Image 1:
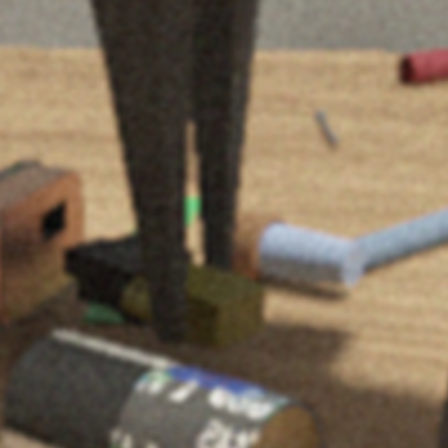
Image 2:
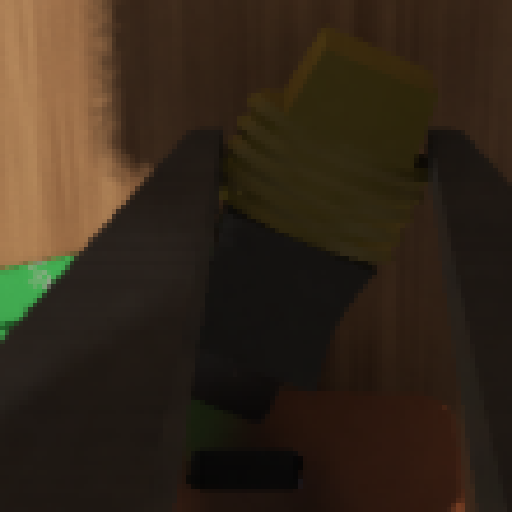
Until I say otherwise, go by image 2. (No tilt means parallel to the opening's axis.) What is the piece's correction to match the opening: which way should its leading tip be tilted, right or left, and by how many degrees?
Right, 25 degrees
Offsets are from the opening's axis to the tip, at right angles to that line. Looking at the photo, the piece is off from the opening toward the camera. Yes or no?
No
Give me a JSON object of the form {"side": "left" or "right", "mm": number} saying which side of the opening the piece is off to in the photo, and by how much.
{"side": "left", "mm": 3}
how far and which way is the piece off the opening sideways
3 mm left
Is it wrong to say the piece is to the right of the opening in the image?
Yes
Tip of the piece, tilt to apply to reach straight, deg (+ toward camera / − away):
-2°
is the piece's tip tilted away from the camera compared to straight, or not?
no
